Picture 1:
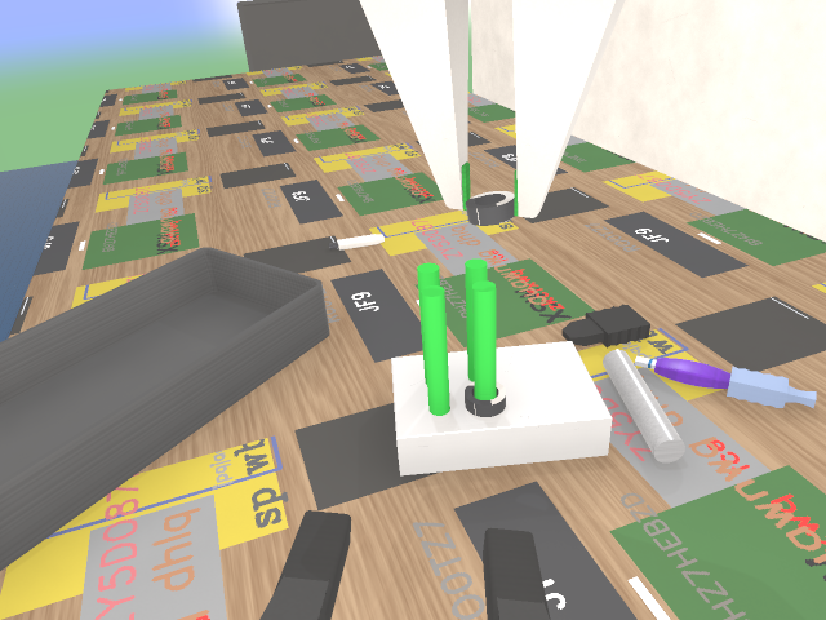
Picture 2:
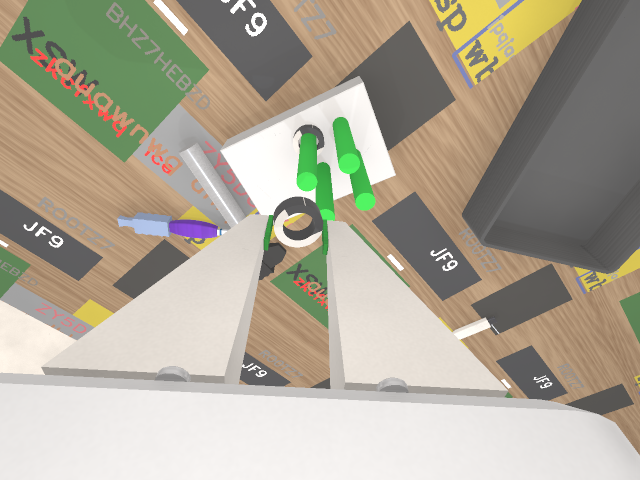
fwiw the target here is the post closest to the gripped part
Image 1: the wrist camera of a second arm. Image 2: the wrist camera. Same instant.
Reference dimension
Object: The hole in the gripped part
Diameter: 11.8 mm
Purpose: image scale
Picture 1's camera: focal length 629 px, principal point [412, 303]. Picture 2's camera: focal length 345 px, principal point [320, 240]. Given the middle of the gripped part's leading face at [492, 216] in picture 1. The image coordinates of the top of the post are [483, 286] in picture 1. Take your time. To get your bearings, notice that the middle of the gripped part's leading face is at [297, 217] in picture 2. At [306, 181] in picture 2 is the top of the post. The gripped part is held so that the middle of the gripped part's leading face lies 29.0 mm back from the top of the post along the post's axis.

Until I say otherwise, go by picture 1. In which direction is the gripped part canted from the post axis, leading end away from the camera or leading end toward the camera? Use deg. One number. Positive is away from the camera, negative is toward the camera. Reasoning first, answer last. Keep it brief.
If it were straight, the gripped part would be seen about 68° from end-on
It's seen about 70° from end-on
Its back end leans 70 - 68 = 2° away from the camera, so its leading end points toward the camera
Answer: -2
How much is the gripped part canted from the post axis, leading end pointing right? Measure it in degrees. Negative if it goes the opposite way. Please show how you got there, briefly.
Leading end at [492, 216]
10 mm back along its center line: [488, 191]
If it were straight, that would be at [492, 191]
The difference has a component of 3.9 px left
At about 2.77 px/mm, that's 3.9 / 2.77 = 1.4 mm
Its back end leans asin(1.4 / 10) = 8° that way, so its leading end points right
Answer: 8
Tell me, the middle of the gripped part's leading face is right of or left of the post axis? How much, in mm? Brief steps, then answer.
Leading end at [492, 216], post at [483, 286]
Gap along the axis ≈ 29.0 mm
Pushed straight on, it lands at [492, 285]
Its miss has a component of 8.9 px right
Scale that way ≈ 2.56 px/mm
Offset = 8.9 / 2.56 = 3.5 mm
Answer: right, 3.5 mm
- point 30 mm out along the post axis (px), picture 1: [483, 215]
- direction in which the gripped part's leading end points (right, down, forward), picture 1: [0.20, 0.88, 0.44]
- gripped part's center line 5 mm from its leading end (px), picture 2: [298, 224]
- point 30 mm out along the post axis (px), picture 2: [305, 215]
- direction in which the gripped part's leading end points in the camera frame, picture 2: [-0.16, -0.56, 0.81]
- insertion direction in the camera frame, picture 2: [-0.01, -0.56, 0.83]
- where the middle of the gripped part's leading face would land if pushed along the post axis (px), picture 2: [299, 184]
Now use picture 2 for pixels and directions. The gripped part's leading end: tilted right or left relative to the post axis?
left
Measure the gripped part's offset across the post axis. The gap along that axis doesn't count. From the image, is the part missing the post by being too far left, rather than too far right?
Yes
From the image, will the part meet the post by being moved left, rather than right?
No
